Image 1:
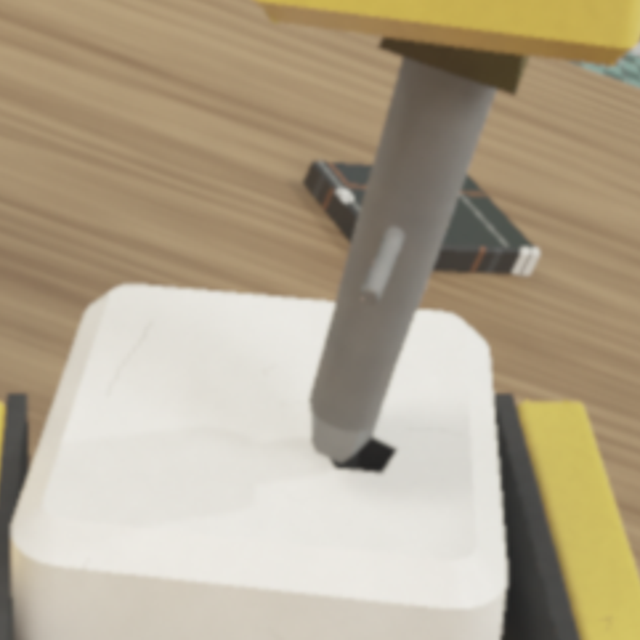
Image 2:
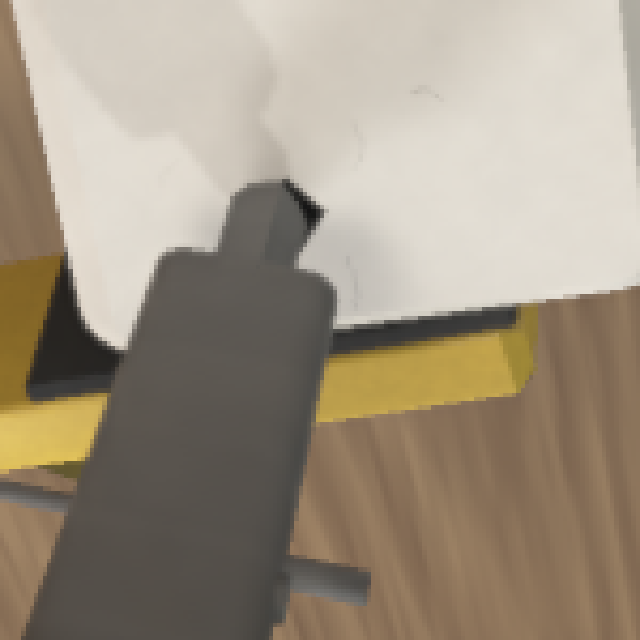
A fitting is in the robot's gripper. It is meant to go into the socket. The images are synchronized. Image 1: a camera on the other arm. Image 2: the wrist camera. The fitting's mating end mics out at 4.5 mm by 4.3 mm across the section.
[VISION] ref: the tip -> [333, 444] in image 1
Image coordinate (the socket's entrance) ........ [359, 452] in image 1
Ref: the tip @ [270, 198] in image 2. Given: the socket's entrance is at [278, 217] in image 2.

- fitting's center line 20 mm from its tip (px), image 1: [403, 227]
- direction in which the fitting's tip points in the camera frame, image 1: [-0.14, 0.79, 0.59]
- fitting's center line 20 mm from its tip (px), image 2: [196, 465]
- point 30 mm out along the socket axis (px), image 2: [307, 562]
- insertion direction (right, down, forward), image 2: [0.08, -0.48, 0.87]
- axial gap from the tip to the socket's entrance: 0.6 mm
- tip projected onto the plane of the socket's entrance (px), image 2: [270, 192]
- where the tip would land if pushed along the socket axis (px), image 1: [333, 451]

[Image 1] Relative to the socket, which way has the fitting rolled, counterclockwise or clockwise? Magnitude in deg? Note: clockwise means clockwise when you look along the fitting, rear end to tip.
12° clockwise

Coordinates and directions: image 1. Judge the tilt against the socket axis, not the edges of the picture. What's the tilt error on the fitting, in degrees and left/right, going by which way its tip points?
9° left

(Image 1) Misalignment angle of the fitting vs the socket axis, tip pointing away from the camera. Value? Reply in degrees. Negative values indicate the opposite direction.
15

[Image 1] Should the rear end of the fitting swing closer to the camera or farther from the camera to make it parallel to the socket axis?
farther
